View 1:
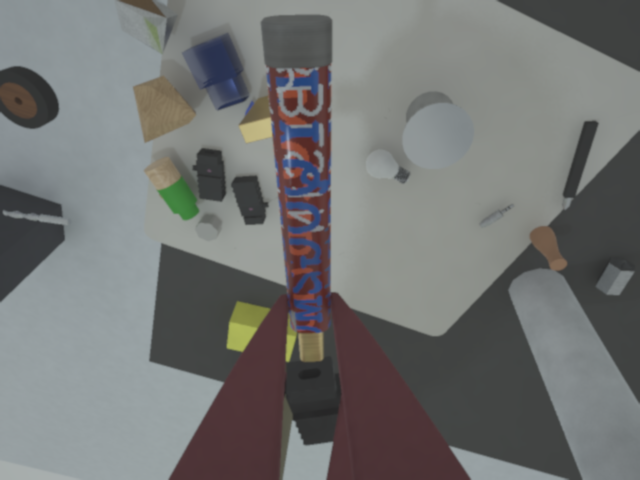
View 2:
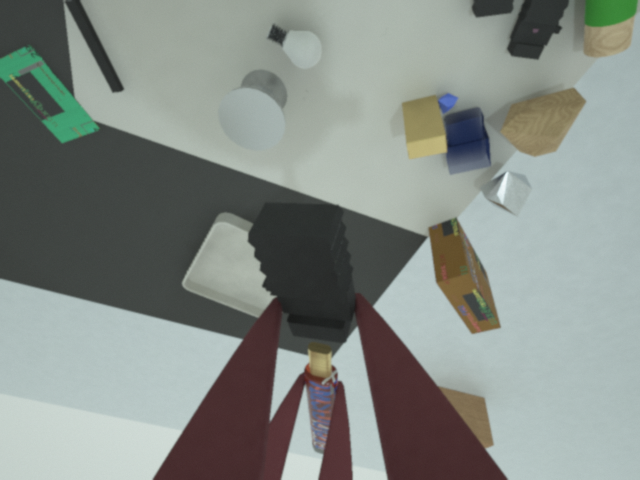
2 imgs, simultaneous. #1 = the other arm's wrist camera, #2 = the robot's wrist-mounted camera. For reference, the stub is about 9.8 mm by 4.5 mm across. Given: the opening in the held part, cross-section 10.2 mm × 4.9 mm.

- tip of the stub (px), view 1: [311, 356]
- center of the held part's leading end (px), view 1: [309, 373]
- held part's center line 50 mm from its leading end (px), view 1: [326, 427]
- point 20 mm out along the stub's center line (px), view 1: [313, 383]
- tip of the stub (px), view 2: [319, 348]
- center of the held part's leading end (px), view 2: [323, 322]
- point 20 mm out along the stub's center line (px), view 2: [318, 320]
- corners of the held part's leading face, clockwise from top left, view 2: [303, 302], [355, 308], [346, 344], [291, 336]
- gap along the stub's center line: 16.1 mm
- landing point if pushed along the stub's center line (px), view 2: [324, 343]
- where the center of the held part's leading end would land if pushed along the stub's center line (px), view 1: [308, 352]

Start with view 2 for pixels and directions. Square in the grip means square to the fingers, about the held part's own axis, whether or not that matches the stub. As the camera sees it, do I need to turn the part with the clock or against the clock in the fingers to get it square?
against

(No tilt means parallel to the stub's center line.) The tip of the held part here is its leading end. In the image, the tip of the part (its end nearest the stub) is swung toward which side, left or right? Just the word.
right

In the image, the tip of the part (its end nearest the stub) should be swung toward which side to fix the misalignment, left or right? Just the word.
left

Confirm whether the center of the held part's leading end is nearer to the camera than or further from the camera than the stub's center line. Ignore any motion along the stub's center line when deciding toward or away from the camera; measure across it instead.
further

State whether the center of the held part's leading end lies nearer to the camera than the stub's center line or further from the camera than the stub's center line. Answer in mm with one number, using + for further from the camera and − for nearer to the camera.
1.9

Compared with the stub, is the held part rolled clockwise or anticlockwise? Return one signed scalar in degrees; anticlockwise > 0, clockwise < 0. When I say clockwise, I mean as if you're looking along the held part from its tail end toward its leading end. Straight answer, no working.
-0.5

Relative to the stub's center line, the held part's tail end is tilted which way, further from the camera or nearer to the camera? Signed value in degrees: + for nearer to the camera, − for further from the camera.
-2.3

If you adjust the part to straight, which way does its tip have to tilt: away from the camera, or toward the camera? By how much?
Away from the camera, 2.3 degrees

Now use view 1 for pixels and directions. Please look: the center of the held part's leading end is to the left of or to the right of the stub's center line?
left
